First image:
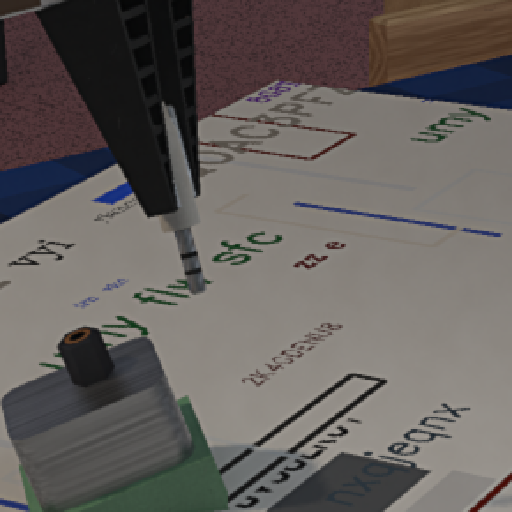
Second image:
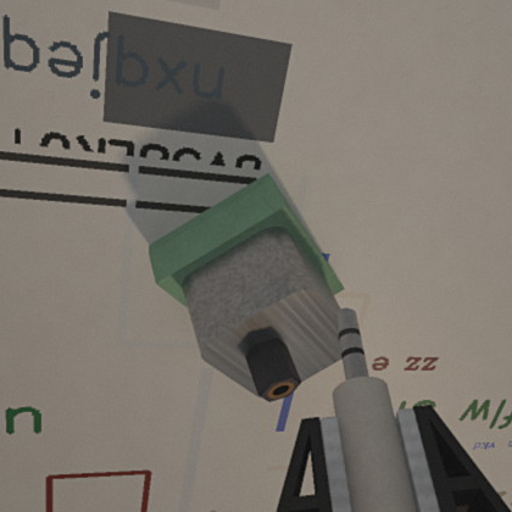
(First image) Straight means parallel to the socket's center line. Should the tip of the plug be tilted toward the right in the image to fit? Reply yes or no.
yes
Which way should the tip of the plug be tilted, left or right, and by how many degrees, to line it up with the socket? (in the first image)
Right, 7 degrees
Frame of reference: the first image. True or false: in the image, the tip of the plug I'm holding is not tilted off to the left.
False
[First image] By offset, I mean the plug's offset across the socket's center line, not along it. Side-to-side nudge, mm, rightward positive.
-27 mm
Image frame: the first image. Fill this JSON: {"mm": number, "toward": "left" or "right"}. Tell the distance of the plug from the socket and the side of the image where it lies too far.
{"mm": 27, "toward": "right"}
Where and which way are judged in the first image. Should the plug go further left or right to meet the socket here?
left
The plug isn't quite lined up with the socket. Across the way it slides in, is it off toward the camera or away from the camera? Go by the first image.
toward
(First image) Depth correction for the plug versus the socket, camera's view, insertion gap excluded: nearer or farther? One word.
farther
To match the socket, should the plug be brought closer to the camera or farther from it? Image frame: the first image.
Farther
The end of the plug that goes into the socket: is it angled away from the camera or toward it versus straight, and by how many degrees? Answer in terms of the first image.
Toward the camera, 13°
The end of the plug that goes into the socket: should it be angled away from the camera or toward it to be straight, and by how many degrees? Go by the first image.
Away from the camera, 13°
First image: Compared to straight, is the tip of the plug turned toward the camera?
Yes
